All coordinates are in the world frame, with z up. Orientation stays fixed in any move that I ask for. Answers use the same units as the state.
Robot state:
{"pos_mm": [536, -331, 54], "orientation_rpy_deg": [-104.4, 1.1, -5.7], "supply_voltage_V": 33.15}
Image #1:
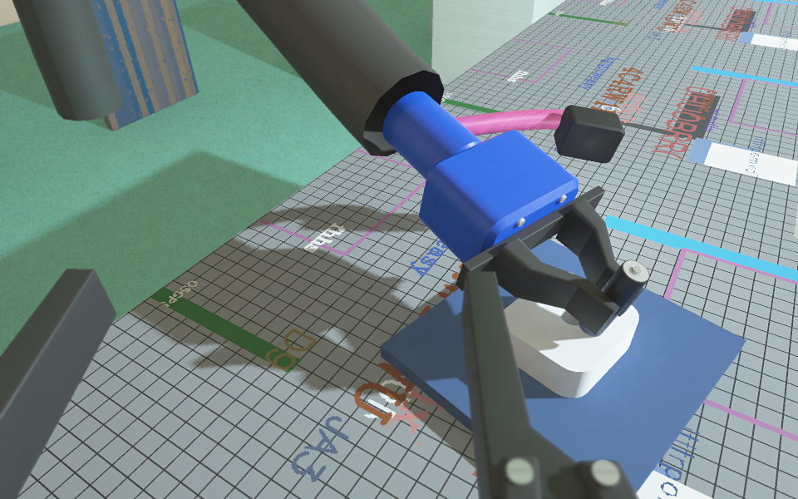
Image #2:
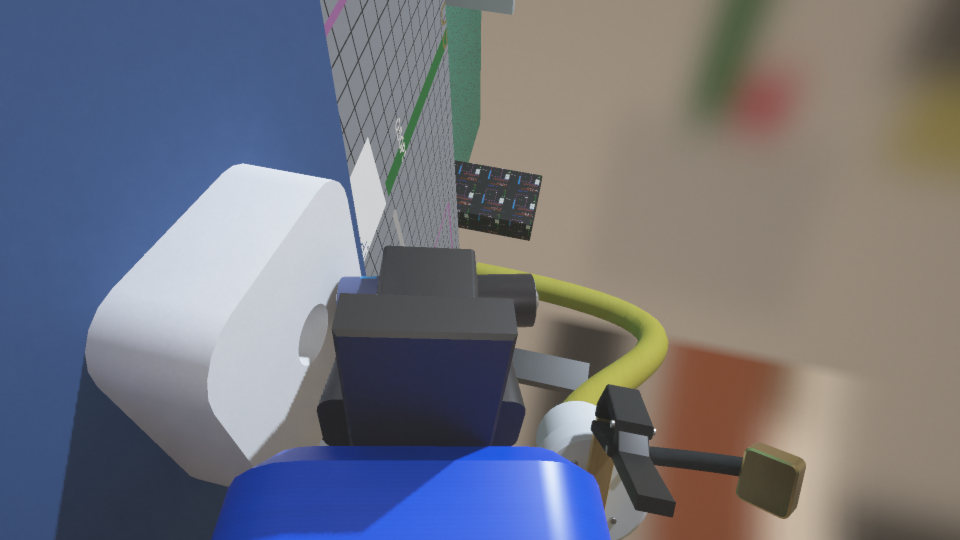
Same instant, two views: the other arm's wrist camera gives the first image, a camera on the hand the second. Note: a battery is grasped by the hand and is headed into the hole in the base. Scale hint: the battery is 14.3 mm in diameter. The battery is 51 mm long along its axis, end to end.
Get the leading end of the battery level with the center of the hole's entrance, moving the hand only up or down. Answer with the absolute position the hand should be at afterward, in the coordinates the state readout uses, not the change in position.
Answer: [536, -331, 52]

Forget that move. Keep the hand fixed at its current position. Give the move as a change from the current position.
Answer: [0, 0, 0]
